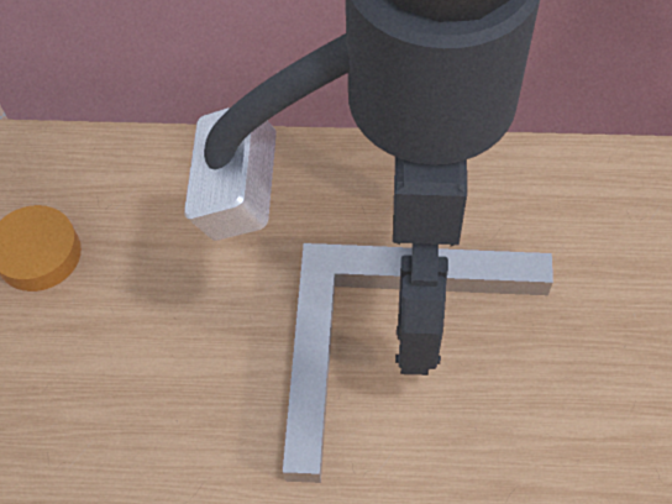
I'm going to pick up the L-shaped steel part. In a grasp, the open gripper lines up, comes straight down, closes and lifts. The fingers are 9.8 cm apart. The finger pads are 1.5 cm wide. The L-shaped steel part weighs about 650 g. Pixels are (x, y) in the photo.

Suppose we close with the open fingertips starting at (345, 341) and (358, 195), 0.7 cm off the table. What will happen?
It's held firmly, and lifts cleanly.
